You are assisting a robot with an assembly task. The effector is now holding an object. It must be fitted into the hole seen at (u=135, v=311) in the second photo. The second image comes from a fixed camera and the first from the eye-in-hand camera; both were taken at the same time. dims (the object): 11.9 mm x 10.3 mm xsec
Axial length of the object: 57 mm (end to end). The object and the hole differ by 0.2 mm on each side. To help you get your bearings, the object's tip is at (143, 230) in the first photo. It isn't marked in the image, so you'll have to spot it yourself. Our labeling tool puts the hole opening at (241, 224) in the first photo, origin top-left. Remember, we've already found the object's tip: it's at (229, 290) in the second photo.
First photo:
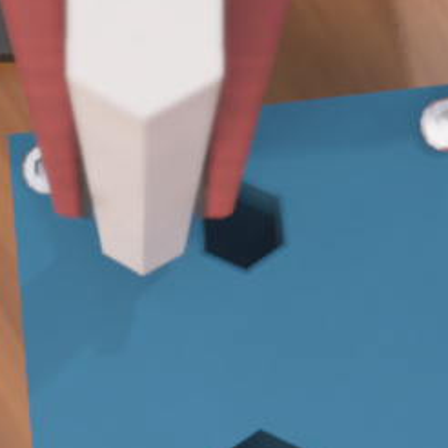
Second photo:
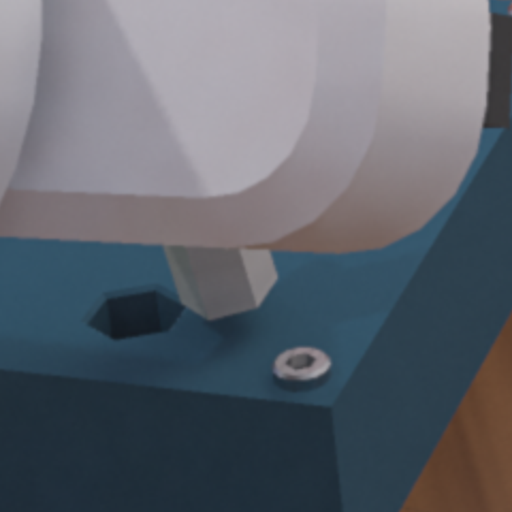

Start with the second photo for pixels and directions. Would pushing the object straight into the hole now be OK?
Not yet. Swing the object's back end 8.6° to the right and 3.0° away from the viewer, pivoting on its lower end. Turn it 4.8° anticlockwise, as seen from its back end. Move the object 11.5 mm to the left and 5.4 mm away from the viewer. Then push it straight in.

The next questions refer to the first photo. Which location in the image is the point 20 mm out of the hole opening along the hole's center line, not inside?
(243, 202)

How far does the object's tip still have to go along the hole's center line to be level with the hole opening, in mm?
4.3 mm

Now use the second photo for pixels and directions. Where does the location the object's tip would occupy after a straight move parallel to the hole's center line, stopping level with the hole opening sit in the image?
(233, 321)

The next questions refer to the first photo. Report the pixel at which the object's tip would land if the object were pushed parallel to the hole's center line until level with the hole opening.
(146, 234)
